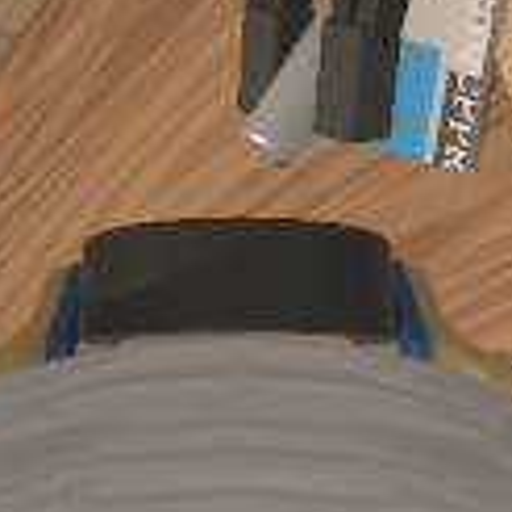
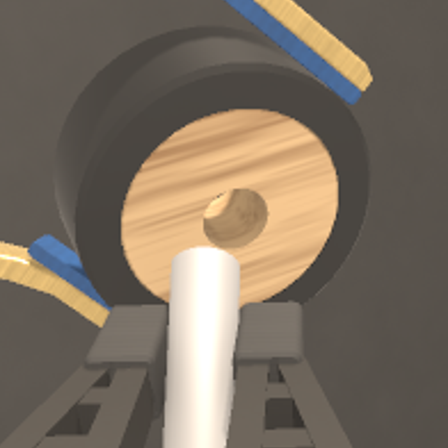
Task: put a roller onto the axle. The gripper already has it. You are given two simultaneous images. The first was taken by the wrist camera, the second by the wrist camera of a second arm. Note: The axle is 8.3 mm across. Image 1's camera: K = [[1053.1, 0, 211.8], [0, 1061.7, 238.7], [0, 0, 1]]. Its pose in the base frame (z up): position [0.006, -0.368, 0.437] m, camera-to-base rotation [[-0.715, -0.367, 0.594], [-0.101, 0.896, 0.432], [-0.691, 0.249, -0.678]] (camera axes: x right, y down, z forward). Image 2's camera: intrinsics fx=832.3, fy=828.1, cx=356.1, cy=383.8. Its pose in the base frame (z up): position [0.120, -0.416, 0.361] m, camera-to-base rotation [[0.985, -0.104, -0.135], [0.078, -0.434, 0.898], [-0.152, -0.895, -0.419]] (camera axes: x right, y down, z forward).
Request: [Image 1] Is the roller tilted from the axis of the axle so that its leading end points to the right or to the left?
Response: Left
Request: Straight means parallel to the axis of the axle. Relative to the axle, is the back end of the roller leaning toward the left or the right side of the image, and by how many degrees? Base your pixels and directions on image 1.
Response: Toward the right side, 32.6 degrees
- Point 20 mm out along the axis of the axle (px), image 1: (181, 278)
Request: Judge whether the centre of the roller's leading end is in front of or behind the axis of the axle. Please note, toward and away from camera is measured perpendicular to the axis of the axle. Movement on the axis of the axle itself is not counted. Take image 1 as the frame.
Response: Behind
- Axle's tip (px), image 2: (205, 262)
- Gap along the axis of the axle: 11.2 mm
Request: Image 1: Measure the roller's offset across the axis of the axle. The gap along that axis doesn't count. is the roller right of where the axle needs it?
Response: yes
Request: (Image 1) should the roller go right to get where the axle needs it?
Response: no
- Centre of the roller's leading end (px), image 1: (236, 244)
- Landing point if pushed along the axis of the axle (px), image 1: (279, 177)
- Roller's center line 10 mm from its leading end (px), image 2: (211, 185)
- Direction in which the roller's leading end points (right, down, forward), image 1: [0.00, -0.99, 0.16]
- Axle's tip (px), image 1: (263, 152)
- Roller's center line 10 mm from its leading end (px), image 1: (236, 317)
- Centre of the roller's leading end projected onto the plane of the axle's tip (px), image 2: (235, 291)
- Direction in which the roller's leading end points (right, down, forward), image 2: [0.44, 0.62, -0.64]
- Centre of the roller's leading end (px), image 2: (236, 219)
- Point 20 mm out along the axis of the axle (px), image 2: (209, 131)
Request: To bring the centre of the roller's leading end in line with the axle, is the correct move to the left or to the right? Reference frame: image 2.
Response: Left
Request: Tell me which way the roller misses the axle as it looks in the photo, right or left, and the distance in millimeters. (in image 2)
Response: Right, 3.8 millimeters
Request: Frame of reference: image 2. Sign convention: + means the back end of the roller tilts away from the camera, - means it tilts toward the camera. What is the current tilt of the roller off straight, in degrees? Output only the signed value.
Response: +26.4
